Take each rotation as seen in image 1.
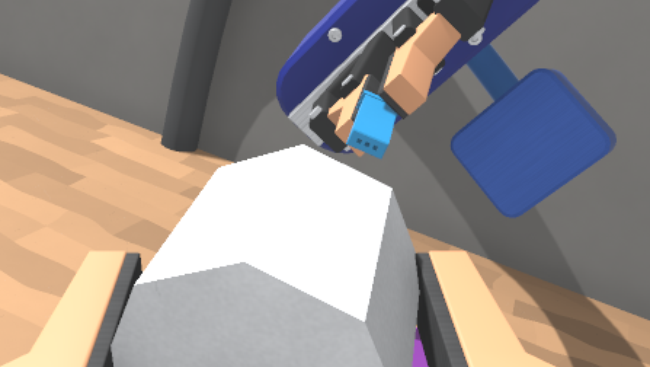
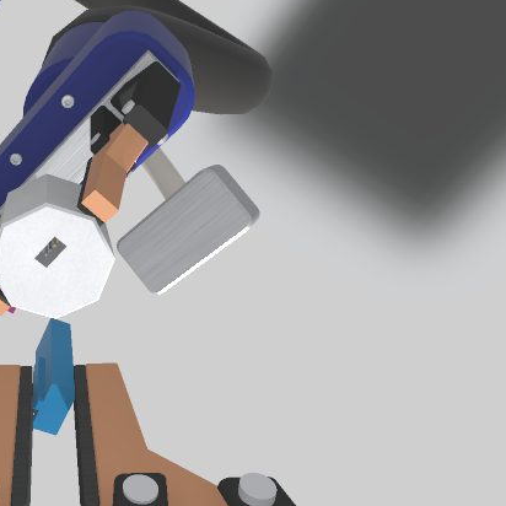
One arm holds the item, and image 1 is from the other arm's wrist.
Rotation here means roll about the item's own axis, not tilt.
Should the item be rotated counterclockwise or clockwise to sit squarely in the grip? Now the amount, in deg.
Clockwise, 22°
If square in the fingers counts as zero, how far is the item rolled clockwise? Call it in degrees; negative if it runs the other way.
-22
